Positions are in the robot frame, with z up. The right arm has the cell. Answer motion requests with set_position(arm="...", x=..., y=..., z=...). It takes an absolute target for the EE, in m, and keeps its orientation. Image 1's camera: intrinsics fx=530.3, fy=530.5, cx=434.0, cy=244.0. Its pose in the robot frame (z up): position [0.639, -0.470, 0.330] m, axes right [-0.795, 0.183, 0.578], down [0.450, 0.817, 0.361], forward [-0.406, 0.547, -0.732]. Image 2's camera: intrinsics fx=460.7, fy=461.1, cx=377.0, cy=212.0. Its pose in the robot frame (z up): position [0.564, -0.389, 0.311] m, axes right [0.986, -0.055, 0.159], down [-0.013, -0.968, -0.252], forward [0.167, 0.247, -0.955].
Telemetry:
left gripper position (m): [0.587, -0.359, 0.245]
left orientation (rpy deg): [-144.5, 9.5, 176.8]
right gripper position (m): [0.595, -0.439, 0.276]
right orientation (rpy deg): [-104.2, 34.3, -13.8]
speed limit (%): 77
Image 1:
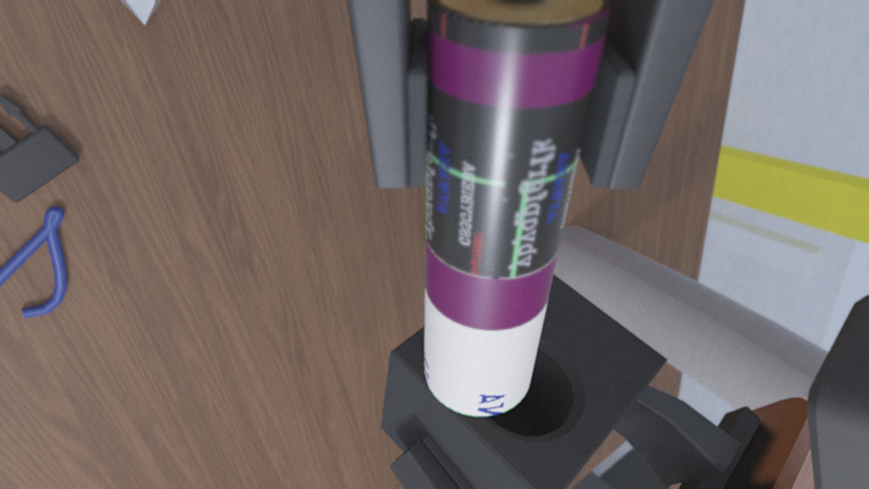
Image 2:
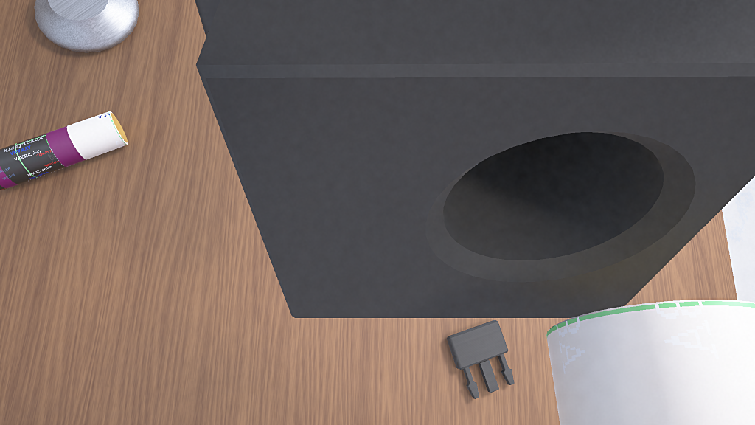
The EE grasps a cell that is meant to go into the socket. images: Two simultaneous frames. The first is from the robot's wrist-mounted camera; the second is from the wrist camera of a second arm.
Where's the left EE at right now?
[0.587, -0.359, 0.245]

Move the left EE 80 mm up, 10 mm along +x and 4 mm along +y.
set_position(arm="left", x=0.597, y=-0.355, z=0.325)
